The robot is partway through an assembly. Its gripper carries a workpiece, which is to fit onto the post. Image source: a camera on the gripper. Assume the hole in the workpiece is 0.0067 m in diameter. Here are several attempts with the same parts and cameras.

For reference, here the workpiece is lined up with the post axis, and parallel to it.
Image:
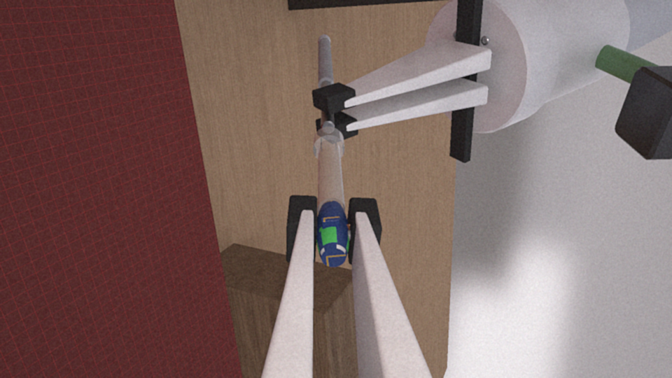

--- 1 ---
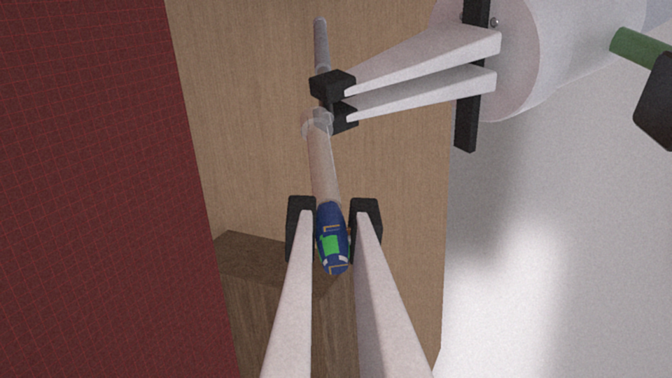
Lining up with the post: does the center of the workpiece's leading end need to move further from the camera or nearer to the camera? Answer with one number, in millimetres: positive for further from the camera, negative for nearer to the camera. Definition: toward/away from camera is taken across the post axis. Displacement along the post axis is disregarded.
0.8
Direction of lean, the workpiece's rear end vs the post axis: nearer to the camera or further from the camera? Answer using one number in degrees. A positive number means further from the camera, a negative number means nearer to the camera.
9
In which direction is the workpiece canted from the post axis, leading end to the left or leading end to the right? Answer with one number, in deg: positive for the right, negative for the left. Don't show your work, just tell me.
-3
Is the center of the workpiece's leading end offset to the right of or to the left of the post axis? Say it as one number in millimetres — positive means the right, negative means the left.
-4.6
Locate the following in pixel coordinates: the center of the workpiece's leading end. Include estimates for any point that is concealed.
(315, 119)
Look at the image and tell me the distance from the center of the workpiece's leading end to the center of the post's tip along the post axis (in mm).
1.2 mm

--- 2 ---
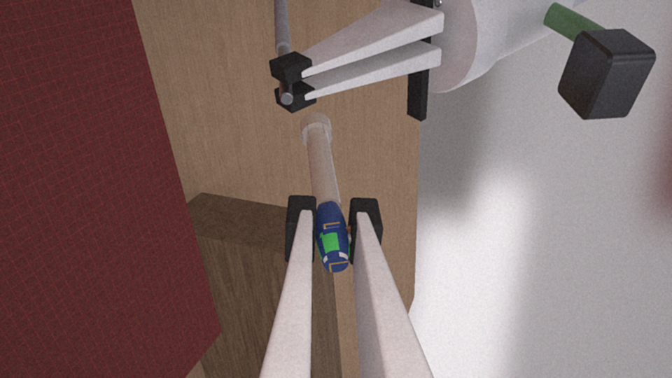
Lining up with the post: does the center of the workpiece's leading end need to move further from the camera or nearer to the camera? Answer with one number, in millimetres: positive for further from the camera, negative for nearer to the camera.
1.1
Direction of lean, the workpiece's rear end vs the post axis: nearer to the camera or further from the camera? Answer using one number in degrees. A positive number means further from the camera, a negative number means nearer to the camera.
0
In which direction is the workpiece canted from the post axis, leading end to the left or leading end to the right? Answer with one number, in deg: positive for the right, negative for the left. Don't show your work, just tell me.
0
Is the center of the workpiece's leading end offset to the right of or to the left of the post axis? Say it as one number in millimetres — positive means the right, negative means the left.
11.3
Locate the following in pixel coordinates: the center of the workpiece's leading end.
(315, 125)
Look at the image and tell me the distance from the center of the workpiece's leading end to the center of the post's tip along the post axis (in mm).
27.0 mm

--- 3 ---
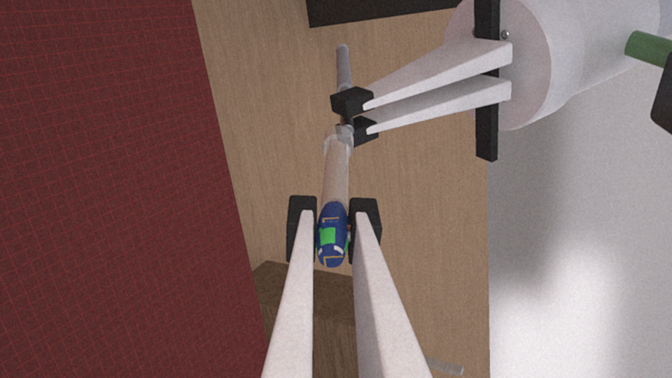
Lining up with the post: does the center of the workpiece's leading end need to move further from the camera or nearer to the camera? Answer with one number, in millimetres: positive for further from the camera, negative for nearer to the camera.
0.9
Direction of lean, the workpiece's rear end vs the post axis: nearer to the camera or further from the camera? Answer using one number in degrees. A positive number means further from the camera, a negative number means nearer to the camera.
3
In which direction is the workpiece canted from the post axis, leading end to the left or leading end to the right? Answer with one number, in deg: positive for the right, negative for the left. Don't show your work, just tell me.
2
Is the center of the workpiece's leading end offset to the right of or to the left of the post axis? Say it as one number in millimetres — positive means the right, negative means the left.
-4.0
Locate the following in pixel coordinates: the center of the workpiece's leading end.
(338, 139)
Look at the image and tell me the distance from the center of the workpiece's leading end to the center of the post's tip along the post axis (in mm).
9.9 mm

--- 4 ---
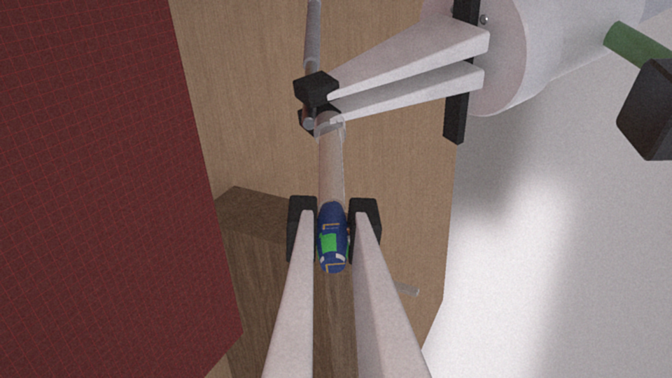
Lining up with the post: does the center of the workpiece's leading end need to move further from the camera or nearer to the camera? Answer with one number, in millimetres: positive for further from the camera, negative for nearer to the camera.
2.5
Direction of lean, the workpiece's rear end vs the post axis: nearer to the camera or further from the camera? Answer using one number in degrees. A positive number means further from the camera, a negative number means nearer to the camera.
0
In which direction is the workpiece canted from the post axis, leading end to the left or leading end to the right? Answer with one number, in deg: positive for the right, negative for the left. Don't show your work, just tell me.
0
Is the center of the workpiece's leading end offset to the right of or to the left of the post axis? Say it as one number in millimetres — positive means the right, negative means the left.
8.8
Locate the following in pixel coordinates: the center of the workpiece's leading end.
(329, 124)
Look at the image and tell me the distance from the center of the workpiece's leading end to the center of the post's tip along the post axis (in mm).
3.4 mm

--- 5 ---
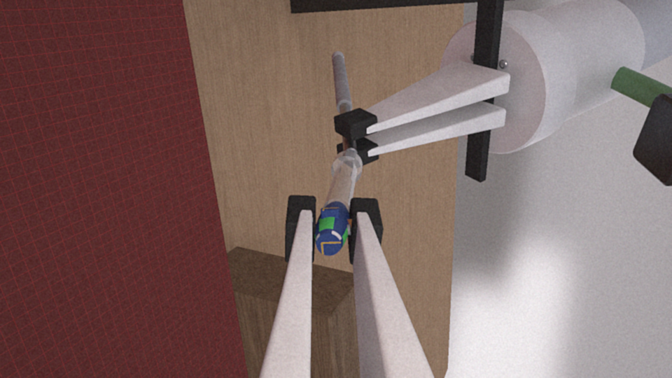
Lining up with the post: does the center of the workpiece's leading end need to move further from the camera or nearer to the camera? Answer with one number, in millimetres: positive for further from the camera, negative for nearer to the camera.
0.3
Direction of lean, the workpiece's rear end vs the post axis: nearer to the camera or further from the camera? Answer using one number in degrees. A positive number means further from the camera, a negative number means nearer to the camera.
-13
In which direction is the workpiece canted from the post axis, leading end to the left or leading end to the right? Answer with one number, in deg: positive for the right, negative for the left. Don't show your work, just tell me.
6
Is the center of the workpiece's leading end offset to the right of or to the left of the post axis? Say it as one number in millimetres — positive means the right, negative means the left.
-1.9
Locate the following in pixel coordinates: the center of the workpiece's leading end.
(347, 164)
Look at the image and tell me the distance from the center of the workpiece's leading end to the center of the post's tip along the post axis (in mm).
9.5 mm

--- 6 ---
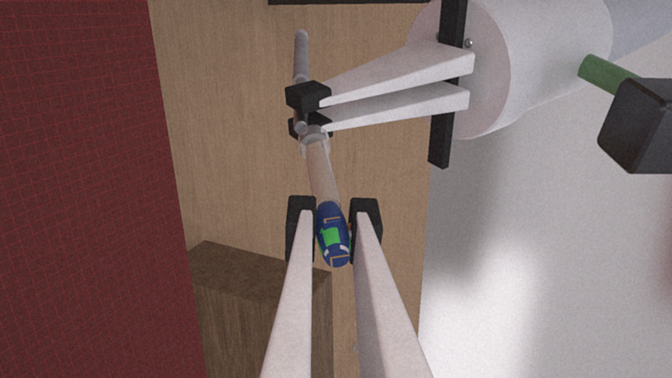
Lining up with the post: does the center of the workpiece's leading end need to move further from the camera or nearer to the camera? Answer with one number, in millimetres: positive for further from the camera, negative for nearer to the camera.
-4.5
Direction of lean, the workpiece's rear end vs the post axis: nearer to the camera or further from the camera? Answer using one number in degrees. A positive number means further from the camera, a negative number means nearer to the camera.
1
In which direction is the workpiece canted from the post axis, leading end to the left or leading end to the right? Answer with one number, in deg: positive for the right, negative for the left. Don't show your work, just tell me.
-4
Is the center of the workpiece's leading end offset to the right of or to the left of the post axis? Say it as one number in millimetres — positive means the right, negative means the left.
5.3
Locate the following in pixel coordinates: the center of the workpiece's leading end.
(313, 138)
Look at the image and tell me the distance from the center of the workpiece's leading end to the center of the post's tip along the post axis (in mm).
0.6 mm

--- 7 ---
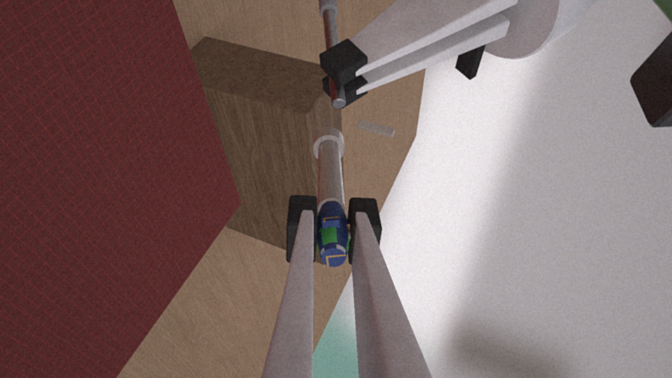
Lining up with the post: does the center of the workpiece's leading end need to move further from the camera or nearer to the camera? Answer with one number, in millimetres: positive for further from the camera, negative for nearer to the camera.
-6.2
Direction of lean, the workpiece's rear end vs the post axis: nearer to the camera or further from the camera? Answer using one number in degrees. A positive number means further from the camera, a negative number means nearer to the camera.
-29
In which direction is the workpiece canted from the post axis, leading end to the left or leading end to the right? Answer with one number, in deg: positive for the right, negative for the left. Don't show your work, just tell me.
1
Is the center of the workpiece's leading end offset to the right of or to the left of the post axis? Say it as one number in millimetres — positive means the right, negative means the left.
-5.9
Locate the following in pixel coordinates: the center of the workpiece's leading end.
(328, 140)
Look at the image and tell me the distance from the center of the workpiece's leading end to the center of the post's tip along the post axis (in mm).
13.7 mm
